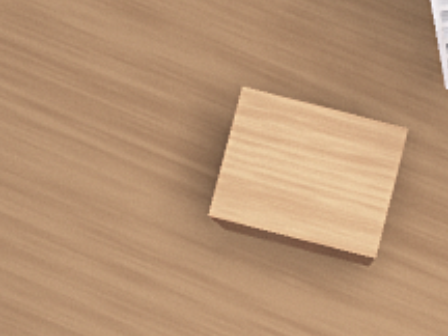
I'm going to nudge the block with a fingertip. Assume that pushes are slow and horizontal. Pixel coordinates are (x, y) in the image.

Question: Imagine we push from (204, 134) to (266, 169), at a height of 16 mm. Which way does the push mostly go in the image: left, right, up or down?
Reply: right

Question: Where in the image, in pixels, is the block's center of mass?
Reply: (310, 182)

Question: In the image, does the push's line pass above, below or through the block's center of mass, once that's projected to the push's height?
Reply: Through it

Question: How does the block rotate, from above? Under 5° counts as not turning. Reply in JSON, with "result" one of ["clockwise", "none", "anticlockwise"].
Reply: {"result": "none"}
